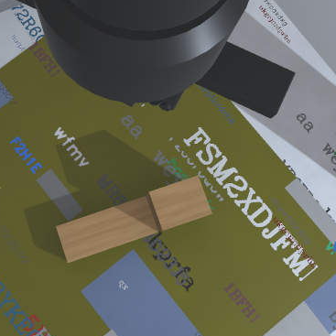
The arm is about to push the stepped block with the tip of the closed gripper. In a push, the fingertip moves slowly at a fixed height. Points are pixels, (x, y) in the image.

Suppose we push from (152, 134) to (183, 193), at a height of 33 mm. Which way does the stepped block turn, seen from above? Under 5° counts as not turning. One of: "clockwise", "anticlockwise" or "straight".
clockwise
